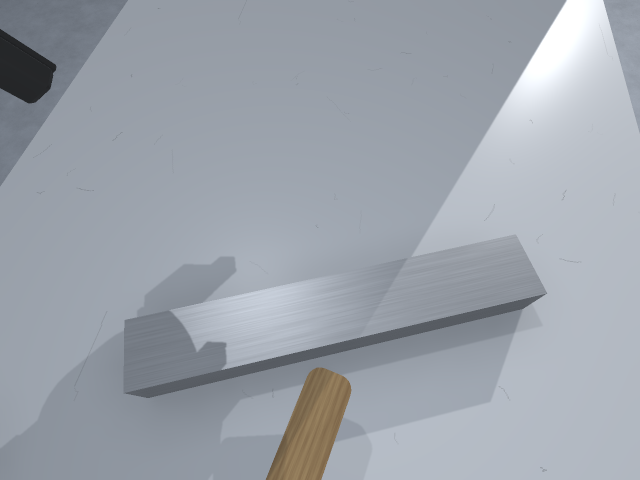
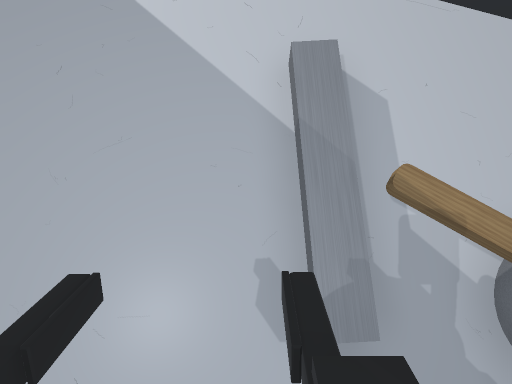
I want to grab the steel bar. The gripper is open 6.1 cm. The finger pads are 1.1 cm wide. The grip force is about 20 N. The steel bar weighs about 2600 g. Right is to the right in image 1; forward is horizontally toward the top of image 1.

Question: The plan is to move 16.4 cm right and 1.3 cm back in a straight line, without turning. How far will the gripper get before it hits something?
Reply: All the way
